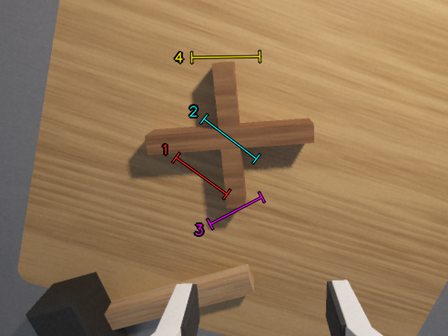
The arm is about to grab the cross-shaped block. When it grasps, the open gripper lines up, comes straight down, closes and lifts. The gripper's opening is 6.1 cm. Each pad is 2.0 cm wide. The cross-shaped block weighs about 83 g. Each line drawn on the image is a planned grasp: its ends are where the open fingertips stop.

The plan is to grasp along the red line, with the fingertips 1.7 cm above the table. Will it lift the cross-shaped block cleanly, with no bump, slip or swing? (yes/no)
no
